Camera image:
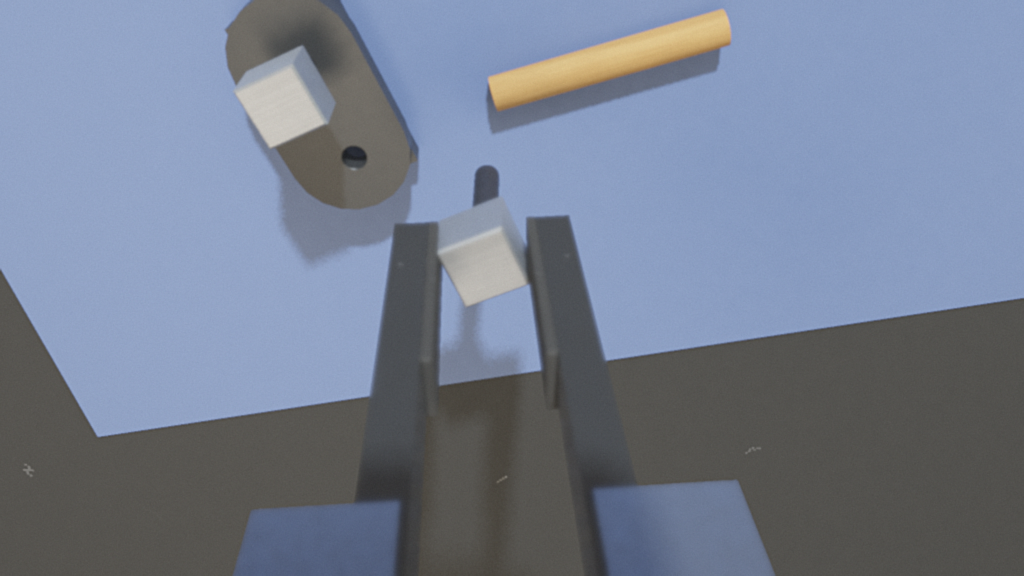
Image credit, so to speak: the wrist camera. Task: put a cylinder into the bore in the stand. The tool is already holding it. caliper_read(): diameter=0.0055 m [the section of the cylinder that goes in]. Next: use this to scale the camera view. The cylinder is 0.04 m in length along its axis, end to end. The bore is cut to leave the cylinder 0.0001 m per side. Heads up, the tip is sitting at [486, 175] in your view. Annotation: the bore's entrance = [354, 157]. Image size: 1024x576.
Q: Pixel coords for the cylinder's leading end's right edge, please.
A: [499, 177]
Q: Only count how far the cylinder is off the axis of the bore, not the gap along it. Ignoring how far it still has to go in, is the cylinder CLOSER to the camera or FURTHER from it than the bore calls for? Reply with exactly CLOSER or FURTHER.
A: CLOSER
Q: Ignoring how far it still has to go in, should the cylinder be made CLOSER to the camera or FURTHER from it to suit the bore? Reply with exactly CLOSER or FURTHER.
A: FURTHER
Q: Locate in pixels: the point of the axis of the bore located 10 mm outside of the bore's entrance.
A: [349, 176]
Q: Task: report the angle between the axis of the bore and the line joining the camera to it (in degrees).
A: 24.5°
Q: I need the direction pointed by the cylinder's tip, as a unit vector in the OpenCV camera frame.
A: [-0.01, -0.54, 0.84]
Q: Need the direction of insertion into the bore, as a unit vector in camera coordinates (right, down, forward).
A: [-0.06, -0.54, 0.84]
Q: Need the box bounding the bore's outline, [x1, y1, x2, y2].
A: [341, 146, 366, 169]
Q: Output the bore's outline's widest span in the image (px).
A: 25 px
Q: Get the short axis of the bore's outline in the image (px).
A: 22 px
